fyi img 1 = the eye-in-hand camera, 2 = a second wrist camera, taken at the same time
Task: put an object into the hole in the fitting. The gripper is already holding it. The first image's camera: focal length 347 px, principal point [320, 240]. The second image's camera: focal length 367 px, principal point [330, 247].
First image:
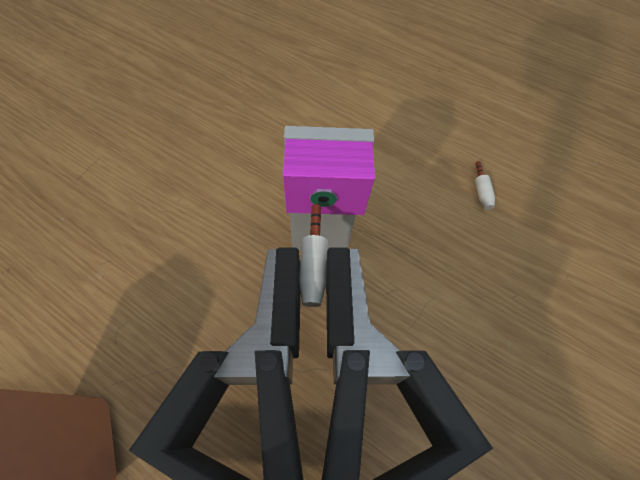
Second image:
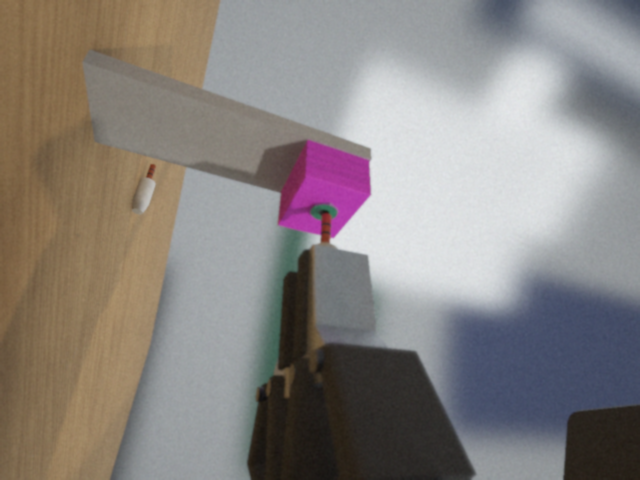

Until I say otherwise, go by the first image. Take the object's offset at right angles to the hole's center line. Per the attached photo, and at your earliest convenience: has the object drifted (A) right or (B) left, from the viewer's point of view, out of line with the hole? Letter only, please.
B
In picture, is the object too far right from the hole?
No
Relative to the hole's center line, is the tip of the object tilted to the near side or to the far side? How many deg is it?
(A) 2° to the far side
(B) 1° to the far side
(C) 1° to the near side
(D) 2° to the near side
D
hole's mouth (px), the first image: [323, 199]
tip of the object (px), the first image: [316, 205]
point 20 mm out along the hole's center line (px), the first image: [323, 249]
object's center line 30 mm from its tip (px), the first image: [312, 286]
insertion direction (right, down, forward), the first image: [0.01, -0.88, 0.47]
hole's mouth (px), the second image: [324, 212]
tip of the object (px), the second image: [326, 215]
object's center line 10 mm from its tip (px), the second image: [325, 239]
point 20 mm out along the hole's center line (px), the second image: [322, 262]
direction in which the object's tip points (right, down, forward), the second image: [0.03, -0.84, 0.54]
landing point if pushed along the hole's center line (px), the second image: [326, 208]
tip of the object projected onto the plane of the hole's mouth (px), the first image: [316, 199]
